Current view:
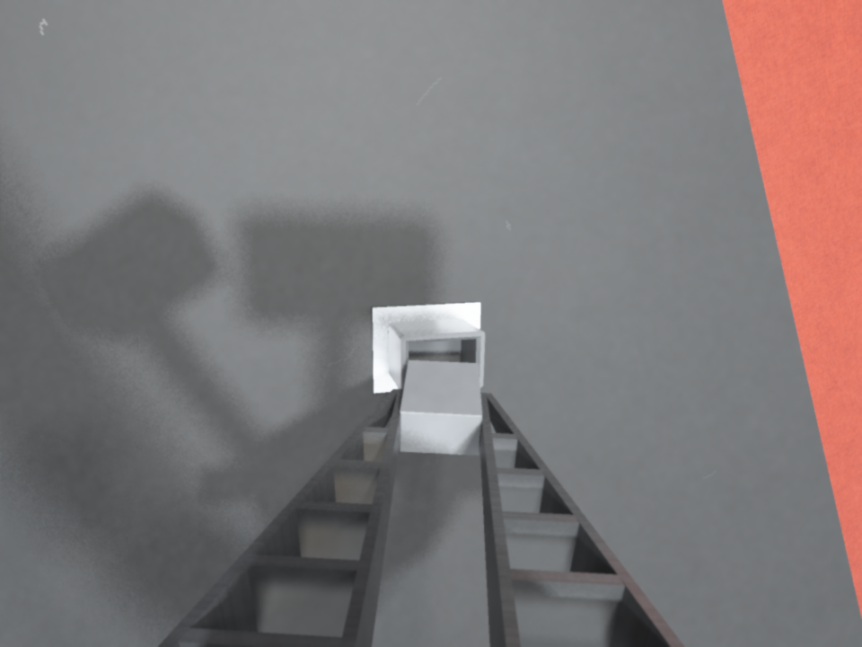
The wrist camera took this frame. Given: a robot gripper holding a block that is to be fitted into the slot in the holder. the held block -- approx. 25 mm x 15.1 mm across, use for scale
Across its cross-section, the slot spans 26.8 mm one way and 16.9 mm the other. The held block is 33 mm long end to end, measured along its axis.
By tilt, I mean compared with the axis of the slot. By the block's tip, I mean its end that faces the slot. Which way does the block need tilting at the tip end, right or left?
Left
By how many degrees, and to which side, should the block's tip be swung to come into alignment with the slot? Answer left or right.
18 degrees, left
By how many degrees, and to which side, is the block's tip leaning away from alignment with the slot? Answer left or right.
18 degrees, right
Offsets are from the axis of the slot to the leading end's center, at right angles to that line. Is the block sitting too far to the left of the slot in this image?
Yes
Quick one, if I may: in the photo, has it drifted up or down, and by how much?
Down, 4 mm
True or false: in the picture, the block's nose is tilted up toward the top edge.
True
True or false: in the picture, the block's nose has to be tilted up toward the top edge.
False
